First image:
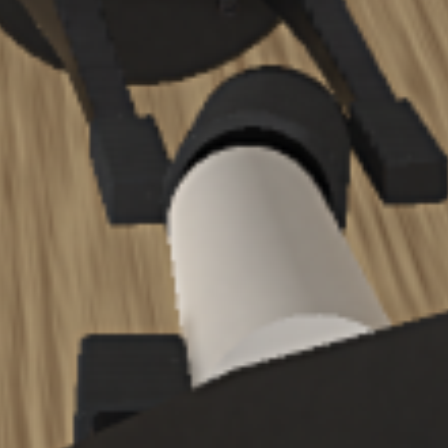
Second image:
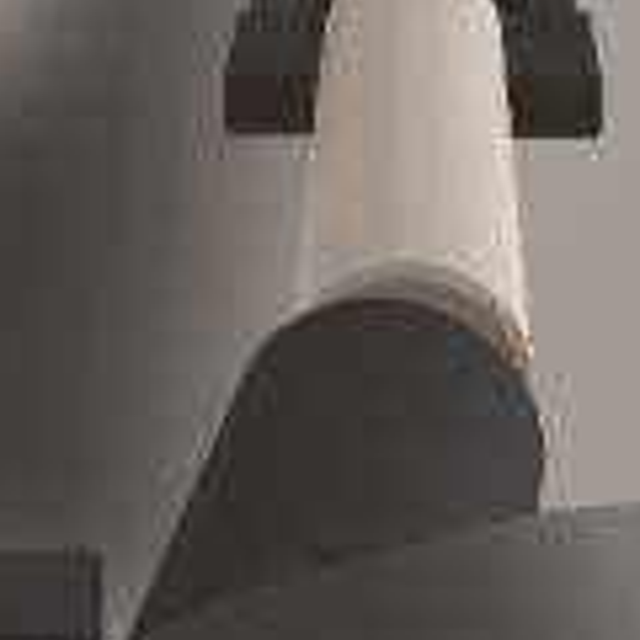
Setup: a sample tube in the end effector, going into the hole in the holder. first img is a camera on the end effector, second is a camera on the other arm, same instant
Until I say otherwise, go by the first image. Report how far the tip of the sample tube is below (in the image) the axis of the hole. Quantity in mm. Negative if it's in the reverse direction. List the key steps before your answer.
Leading end at (247, 223), hole at (253, 204)
Gap along the axis ≈ 11.3 mm
Pushed straight in, it lands at (252, 205)
Its miss has a component of 0.9 px down in the image
Scale that way ≈ 7.37 px/mm
Offset = 0.9 / 7.37 = 0.1 mm
Answer: 0.1
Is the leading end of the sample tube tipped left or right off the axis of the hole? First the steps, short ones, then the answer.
Leading end at (247, 223)
50 mm back along its center line: (279, 325)
If it were straight, that would be at (215, 328)
The difference has a component of 63.8 px right
At about 9.63 px/mm, that's 63.8 / 9.63 = 6.6 mm
Its back end leans asin(6.6 / 50) = 8° that way, so its leading end points left
Answer: left
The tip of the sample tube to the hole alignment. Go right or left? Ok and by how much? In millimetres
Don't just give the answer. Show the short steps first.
Leading end at (247, 223), hole at (253, 204)
Gap along the axis ≈ 11.3 mm
Pushed straight in, it lands at (252, 205)
Its miss has a component of 1.4 px left
Scale that way ≈ 7.39 px/mm
Offset = 1.4 / 7.39 = 0.2 mm
Answer: 0.2 mm right
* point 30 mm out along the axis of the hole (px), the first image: (238, 256)
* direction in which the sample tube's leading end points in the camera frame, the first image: [-0.02, -0.01, 1.00]
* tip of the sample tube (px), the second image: (409, 378)
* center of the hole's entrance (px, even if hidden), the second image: (387, 439)
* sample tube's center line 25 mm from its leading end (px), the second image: (410, 254)
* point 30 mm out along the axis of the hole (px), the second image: (435, 284)
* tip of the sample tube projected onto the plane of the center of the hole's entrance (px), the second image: (389, 441)
